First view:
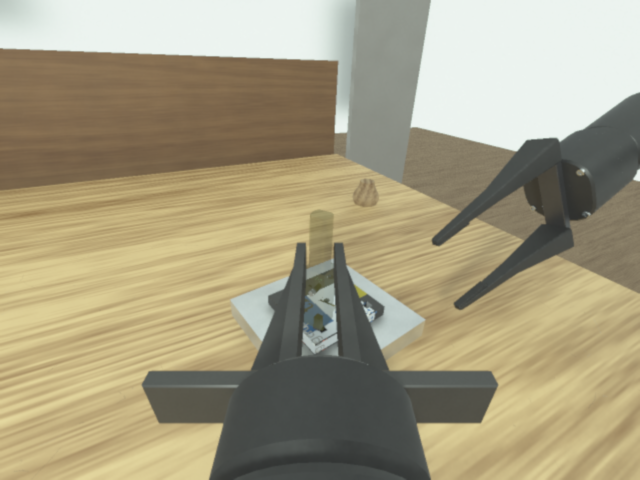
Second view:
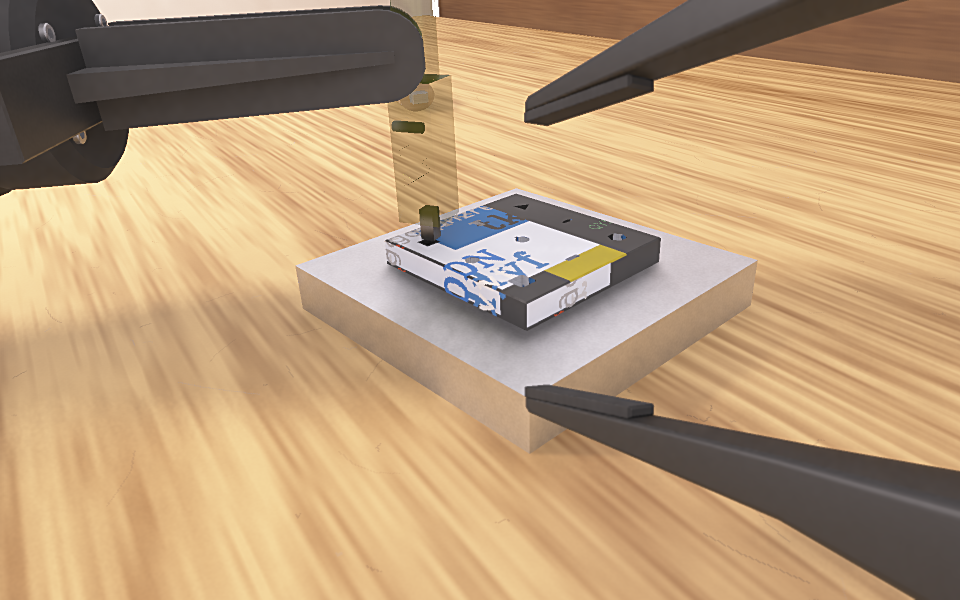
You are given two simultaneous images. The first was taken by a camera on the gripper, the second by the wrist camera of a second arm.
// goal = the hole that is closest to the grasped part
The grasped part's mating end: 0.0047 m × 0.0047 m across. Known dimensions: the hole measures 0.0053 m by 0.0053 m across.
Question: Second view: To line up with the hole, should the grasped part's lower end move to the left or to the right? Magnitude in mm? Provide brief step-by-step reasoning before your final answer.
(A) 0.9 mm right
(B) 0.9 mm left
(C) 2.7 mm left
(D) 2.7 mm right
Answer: Tip at (431, 237), hole at (428, 241)
Gap along the axis ≈ 0.2 mm
Pushed straight in, it lands at (431, 238)
Its miss has a component of 2.8 px to the right
Scale that way ≈ 3.15 px/mm
Offset = 2.8 / 3.15 = 0.9 mm
Answer: B

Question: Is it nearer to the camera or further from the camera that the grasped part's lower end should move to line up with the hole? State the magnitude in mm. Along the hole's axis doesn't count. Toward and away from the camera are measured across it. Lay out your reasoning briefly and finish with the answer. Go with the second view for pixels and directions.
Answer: The second view: tip at (431, 237), hole at (428, 241)
The first view: tip at (317, 327), hole at (322, 329)
Let g be the gap along the axis, d the offset away from the second view's camera, and s the offset to the right in the second view
s ≈ 0.9 mm
In the second view it looks 1.2 mm out along the axis: 0.92 g + 0.38 d = 1.2
In the first view it looks -2.9 mm across the axis (right is positive): -1.0 d - 0.04 s = -2.9
Solving: g = 0.1 mm, d = 2.9 mm
Answer: 2.9 mm nearer

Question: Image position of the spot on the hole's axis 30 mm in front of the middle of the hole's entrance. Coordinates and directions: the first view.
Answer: (323, 293)

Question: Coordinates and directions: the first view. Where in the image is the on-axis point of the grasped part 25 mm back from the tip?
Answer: (318, 298)

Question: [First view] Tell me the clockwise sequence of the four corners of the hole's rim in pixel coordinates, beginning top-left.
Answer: (316, 328), (322, 325), (327, 329), (321, 333)

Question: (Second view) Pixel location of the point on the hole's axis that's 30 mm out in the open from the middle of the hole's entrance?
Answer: (421, 148)

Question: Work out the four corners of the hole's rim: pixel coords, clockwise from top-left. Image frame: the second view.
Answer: (417, 242), (430, 237), (440, 241), (427, 246)

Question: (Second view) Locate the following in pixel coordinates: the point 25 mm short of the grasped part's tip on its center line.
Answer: (425, 161)

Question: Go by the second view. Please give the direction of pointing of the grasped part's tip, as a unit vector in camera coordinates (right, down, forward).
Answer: [0.04, 0.89, 0.46]

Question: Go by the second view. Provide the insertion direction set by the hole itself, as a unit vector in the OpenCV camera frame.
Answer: [0.04, 0.89, 0.46]

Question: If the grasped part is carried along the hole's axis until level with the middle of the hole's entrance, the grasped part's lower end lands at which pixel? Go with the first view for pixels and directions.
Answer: (317, 328)
